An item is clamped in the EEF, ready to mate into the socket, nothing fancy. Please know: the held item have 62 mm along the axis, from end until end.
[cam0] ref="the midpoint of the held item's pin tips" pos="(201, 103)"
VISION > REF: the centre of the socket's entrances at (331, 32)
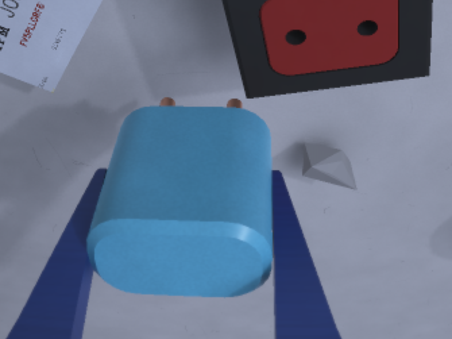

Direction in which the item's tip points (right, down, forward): [0.01, -0.53, 0.85]
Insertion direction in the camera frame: [-0.02, -0.72, 0.69]
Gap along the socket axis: 0.2 cm
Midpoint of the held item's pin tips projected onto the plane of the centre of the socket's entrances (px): (201, 96)

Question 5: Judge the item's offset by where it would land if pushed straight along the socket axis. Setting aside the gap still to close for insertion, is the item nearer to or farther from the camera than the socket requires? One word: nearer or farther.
farther

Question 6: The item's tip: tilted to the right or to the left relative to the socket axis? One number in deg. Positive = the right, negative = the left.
1

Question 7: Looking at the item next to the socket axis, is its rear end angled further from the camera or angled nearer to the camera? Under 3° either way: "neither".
Nearer

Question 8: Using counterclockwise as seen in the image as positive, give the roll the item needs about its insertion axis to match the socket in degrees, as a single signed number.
10

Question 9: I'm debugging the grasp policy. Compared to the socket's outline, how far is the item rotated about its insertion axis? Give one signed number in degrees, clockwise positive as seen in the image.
10°

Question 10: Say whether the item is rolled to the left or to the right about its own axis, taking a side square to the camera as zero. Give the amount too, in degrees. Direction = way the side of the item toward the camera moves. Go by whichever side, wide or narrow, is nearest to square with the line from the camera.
Left, 9°
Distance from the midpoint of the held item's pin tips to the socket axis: 4.3 cm
